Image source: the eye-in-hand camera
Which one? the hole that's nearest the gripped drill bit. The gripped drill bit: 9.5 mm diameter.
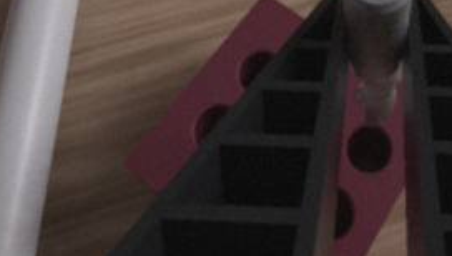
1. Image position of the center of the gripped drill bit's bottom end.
(374, 106)
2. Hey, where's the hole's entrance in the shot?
(368, 148)
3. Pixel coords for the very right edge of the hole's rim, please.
(390, 148)
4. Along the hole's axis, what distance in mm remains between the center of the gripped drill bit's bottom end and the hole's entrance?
Unclear when looking along the axis: probably 18 to 36 mm. A look from the side would settle it.
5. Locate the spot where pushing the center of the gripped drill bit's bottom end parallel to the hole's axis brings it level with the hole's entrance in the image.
(367, 128)
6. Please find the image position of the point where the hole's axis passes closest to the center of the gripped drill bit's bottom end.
(375, 128)
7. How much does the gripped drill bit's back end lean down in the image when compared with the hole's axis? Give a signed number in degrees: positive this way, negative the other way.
+4
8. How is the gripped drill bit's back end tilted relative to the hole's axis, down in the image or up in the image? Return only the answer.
down
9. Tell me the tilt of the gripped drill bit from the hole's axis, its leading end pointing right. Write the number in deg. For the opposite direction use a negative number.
+5
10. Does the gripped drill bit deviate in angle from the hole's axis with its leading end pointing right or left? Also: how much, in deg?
5° right
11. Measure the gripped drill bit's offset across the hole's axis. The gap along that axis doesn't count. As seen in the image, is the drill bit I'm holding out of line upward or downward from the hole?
upward
